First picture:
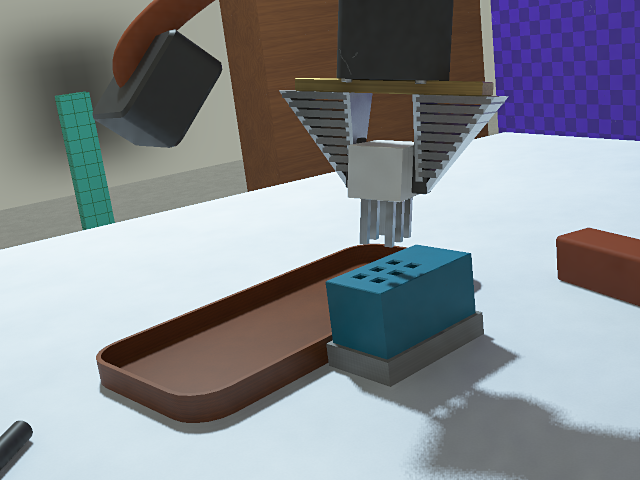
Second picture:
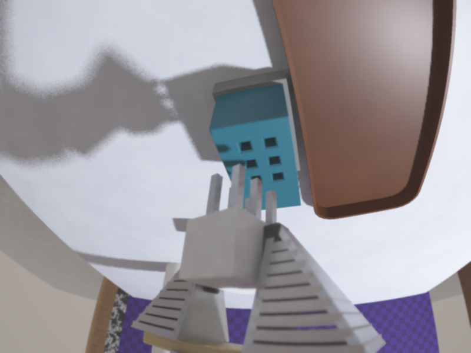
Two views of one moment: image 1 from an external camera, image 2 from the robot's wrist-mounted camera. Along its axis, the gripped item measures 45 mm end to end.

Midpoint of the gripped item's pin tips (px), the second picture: [245, 184]
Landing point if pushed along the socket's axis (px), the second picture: [246, 157]
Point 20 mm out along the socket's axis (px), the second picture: [262, 194]
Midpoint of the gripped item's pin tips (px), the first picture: [385, 240]

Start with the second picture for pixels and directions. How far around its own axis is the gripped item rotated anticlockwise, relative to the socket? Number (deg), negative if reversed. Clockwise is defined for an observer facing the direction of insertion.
23
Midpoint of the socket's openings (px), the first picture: [386, 270]

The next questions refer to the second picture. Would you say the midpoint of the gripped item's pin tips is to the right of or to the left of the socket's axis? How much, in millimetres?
Left, 8 mm

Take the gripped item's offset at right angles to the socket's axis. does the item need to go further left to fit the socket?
no
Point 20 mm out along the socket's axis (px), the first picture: [382, 231]

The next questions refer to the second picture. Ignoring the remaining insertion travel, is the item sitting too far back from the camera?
No.
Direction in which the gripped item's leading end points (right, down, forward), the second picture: [0.07, -0.84, 0.54]
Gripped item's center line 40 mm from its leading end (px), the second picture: [239, 274]

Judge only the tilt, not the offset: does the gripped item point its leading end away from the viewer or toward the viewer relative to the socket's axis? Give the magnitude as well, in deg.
Toward, 9°
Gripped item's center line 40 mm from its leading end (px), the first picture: [389, 154]
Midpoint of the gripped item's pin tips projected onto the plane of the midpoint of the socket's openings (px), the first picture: [389, 276]
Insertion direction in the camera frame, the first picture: [0.12, 0.96, 0.26]
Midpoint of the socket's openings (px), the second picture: [262, 163]

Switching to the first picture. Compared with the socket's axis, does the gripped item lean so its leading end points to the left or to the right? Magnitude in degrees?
Left, 8°

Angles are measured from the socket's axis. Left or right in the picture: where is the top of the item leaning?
Right
